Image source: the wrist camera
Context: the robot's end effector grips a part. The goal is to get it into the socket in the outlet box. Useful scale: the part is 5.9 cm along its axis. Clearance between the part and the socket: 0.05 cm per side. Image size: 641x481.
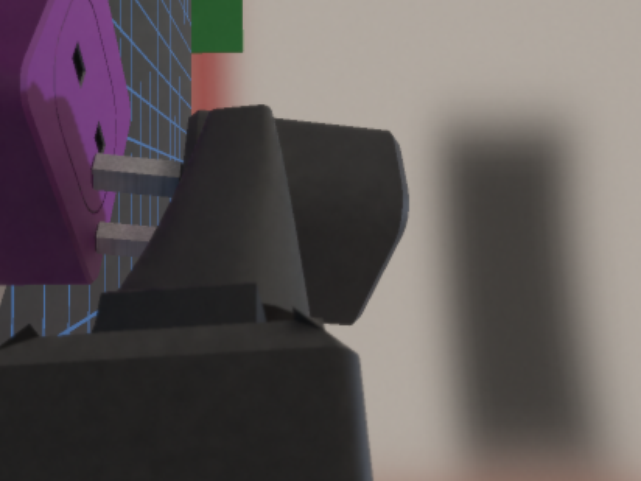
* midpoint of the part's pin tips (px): [94, 206]
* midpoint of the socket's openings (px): [90, 105]
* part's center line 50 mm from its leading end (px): [333, 229]
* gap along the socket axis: 2.5 mm
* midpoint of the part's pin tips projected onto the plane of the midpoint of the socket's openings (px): [82, 206]
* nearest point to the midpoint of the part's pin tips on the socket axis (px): [101, 105]
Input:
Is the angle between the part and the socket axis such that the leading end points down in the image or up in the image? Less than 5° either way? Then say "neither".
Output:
up
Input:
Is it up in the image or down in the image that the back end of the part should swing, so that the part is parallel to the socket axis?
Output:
up
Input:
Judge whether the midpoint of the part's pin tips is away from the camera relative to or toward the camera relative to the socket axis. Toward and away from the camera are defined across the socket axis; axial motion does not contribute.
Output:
toward
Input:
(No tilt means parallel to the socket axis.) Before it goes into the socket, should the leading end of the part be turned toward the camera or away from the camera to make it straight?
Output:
away
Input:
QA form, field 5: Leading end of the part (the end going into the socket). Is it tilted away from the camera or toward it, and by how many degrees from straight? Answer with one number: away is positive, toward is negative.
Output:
-7°
